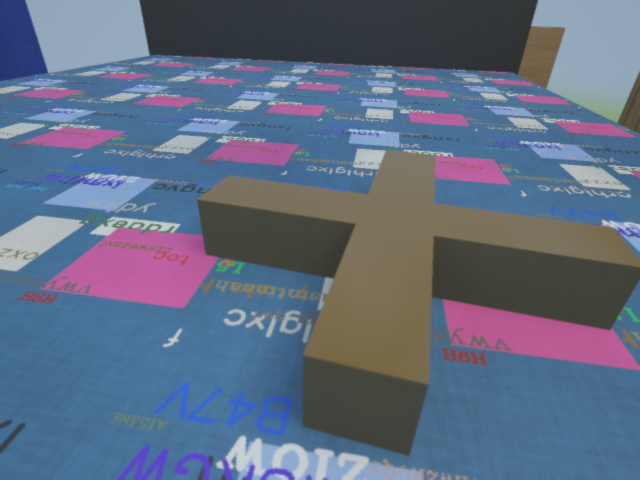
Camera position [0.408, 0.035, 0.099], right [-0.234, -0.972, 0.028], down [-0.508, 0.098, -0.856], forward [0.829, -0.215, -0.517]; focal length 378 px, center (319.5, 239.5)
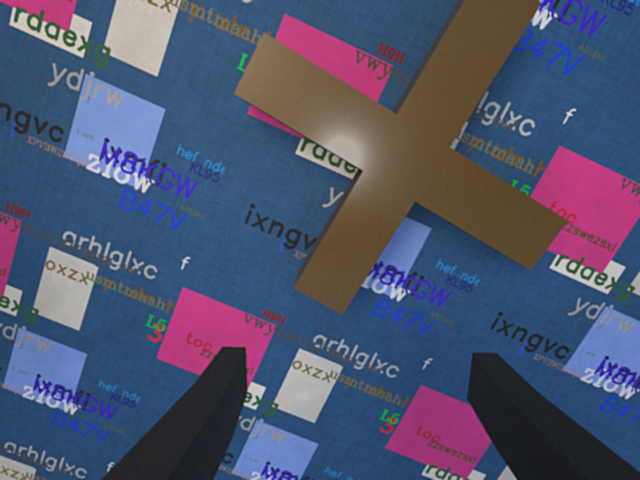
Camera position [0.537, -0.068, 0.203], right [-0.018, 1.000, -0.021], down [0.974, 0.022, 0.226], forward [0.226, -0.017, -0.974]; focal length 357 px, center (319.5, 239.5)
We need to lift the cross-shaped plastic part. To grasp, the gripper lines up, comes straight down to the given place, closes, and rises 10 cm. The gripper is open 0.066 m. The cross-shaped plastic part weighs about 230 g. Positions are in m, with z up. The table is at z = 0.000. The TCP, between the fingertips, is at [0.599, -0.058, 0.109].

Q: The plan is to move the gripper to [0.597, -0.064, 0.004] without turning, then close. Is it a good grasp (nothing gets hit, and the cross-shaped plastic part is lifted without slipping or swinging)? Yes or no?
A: No

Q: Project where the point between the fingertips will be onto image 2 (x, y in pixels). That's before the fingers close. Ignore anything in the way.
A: [331, 263]

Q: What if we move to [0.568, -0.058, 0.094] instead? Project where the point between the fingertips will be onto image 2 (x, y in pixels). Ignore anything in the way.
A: [357, 260]
